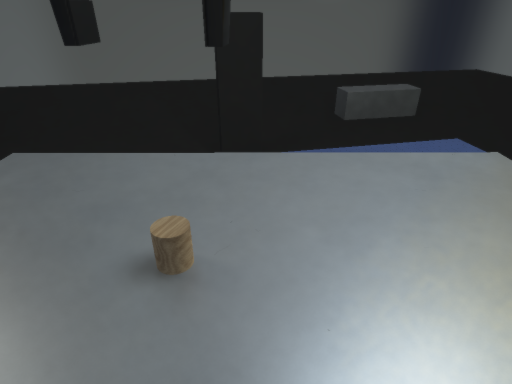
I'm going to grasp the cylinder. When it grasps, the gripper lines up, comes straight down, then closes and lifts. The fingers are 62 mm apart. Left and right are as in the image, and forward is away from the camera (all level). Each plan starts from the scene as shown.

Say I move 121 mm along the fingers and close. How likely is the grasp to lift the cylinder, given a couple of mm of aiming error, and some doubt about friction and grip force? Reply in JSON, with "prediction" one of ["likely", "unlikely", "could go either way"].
{"prediction": "likely"}

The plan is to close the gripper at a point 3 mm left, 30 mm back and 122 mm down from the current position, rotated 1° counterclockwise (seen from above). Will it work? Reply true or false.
false

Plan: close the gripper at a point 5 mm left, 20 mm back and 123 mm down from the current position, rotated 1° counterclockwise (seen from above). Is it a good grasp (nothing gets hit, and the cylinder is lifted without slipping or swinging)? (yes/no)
yes

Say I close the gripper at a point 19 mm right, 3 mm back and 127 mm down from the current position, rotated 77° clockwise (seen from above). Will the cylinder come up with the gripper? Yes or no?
No
